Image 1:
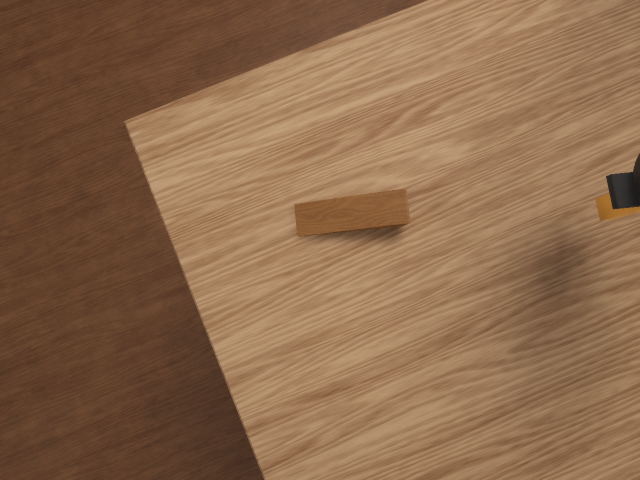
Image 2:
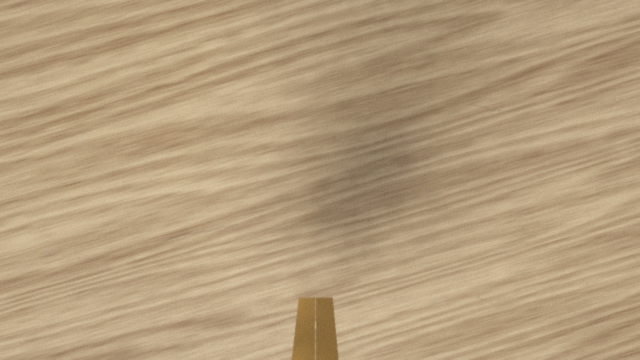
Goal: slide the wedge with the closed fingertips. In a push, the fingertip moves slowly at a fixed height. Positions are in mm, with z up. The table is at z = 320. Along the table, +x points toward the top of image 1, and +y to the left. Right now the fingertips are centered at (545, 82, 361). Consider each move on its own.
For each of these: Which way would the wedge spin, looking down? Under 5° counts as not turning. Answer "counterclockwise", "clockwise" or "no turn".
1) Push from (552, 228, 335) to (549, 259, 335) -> no turn
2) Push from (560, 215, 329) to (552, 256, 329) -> no turn
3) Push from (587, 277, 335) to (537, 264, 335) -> clockwise
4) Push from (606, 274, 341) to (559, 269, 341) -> clockwise
